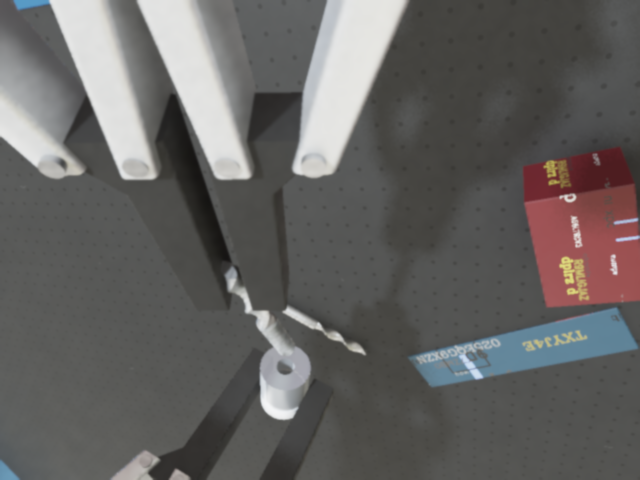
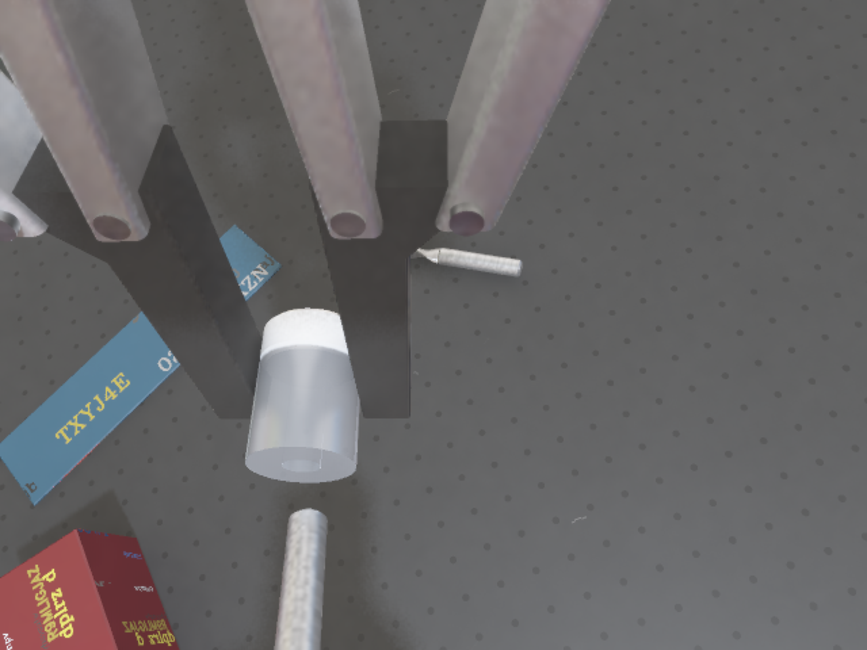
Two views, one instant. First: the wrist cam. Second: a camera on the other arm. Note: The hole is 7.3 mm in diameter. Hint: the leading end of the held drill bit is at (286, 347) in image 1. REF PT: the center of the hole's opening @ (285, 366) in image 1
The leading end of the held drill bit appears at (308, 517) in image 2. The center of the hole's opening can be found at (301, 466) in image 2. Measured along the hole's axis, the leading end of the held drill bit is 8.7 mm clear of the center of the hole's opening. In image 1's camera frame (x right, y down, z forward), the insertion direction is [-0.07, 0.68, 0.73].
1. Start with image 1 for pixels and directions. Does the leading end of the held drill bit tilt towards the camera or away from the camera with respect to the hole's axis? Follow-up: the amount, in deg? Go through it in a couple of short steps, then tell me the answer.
Leading end at (286, 347)
50 mm back along its center line: (254, 304)
If it were straight, that would be at (290, 267)
The difference has a component of 32.9 px towards the camera
At about 2.53 px/mm, that's 32.9 / 2.53 = 13.0 mm
Its rear end leans asin(13.0 / 50) = 15° that way, so its leading end points away from the camera
=> Away, 15°

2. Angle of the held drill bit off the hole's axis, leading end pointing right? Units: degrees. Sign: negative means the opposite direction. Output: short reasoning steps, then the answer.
Leading end at (286, 347)
50 mm back along its center line: (254, 304)
If it were straight, that would be at (290, 267)
The difference has a component of 34.0 px left
At about 3.19 px/mm, that's 34.0 / 3.19 = 10.7 mm
Its rear end leans asin(10.7 / 50) = 12° that way, so its leading end points right
=> 12

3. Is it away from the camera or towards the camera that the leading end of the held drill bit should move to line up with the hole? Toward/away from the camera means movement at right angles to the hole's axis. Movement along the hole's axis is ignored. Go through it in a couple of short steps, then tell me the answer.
Image 1: leading end at (286, 347), hole at (285, 366)
Image 2: leading end at (308, 517), hole at (301, 466)
Let g be the gap along the axis, d the offset away from image 1's camera, and s the offset to the right in image 1
s ≈ 0.2 mm
In image 1 it looks 7.3 mm out along the axis: 0.47 g + 0.88 d = 7.3
In image 2 it looks 9.2 mm out along the axis: 0.95 g + 0.24 d + 0.2 s = 9.2
Solving: g = 8.7 mm, d = 3.6 mm
=> Towards
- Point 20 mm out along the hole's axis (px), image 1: (286, 340)
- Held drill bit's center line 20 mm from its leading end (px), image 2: (299, 625)
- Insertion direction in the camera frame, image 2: [-0.01, -0.86, 0.51]
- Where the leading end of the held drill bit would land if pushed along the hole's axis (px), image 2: (312, 471)
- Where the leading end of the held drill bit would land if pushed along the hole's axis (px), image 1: (286, 358)

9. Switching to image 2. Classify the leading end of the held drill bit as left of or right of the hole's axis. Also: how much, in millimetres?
Right, 2.2 mm

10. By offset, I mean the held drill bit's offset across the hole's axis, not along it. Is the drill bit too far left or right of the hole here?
right

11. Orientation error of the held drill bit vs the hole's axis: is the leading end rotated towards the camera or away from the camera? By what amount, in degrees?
Away, 20°

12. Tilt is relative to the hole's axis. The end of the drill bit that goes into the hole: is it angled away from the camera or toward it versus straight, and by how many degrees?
Away from the camera, 20°
